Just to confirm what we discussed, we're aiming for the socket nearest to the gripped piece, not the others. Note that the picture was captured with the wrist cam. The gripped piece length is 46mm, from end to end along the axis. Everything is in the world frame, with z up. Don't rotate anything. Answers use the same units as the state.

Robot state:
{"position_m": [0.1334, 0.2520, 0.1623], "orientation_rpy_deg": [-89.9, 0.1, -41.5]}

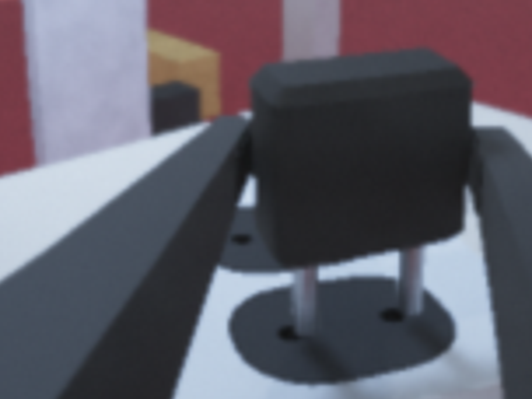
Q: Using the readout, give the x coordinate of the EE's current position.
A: 0.1334
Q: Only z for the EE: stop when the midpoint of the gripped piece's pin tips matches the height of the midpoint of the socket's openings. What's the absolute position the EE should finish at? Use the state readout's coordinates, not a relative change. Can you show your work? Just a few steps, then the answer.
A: Now at [0.1334, 0.2520, 0.1623]
Move by [0.0000, 0.0000, -0.0020]
x: 0.1334 + 0.0000 = 0.1334
y: 0.2520 + 0.0000 = 0.2520
z: 0.1623 - 0.0020 = 0.1603
Answer: [0.1334, 0.2520, 0.1603]
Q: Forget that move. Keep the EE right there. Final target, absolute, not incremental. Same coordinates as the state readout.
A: [0.1334, 0.2520, 0.1623]
